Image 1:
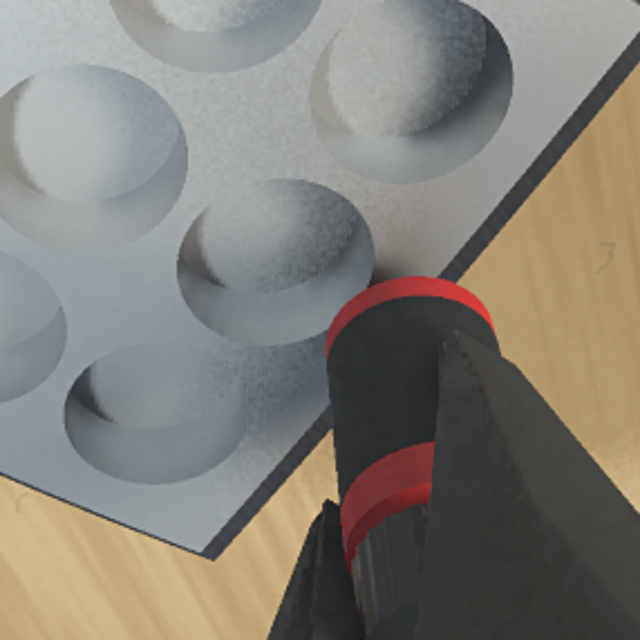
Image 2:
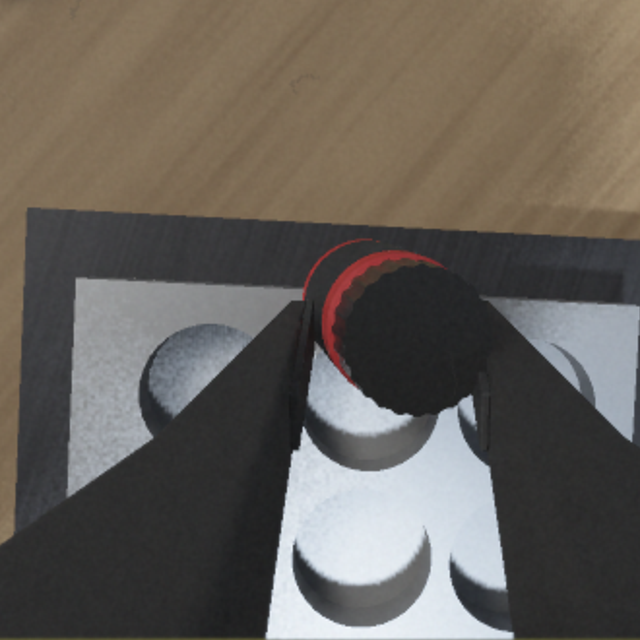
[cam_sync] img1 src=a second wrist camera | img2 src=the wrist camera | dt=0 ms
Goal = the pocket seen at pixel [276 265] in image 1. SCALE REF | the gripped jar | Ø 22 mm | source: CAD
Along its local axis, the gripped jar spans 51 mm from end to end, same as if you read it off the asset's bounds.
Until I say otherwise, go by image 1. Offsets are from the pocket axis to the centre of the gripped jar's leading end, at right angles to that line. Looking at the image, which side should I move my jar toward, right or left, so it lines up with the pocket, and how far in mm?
Left, 13.6 mm
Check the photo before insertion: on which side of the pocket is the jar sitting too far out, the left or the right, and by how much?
The right, 13.6 mm
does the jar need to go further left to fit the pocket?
yes
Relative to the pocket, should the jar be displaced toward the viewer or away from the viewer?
Toward the viewer
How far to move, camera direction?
12.9 mm toward the camera.
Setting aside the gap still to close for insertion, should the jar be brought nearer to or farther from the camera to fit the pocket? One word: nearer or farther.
nearer
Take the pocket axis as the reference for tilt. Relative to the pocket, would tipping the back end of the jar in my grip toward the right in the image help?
Yes
